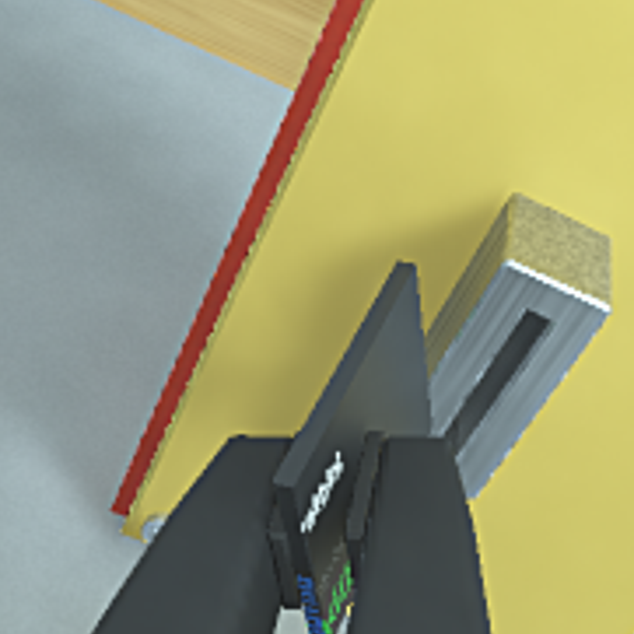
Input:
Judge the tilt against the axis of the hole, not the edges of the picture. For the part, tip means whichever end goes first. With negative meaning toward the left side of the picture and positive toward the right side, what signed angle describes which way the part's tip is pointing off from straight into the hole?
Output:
+12°

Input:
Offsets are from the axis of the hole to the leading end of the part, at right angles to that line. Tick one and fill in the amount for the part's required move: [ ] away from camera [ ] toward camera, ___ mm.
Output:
Away from camera, 7.4 mm

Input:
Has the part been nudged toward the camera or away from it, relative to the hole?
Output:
Toward it

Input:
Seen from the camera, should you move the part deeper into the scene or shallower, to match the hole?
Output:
Deeper

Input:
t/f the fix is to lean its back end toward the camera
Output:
true

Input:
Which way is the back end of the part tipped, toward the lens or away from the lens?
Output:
Away from the lens

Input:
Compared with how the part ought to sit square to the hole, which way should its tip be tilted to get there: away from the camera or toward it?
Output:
Away from the camera

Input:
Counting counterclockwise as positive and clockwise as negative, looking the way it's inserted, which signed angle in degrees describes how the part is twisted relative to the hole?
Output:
28°

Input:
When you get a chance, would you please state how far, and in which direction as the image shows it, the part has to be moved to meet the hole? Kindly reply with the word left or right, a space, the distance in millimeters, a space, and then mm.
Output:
right 8.7 mm

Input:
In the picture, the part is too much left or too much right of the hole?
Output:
Too much left

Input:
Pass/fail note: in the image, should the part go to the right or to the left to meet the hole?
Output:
To the right
